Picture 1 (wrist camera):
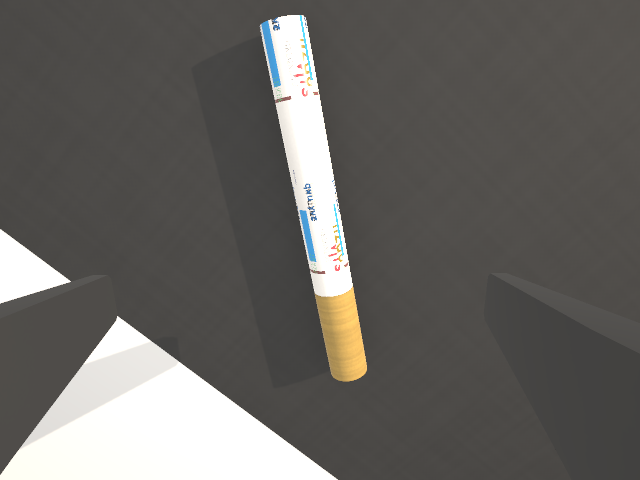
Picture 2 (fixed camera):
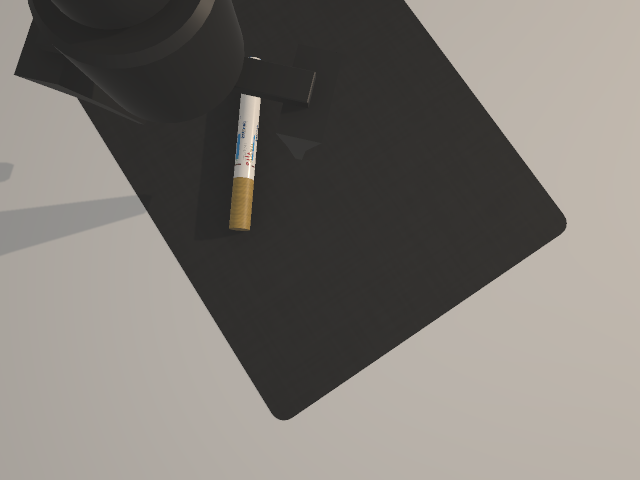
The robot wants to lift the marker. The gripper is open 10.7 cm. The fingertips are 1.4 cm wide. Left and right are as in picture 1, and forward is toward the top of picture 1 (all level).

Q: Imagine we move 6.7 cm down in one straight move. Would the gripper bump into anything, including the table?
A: Yes

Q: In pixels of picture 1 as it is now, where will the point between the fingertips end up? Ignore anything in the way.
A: (309, 231)

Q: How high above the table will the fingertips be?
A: -1.2 cm
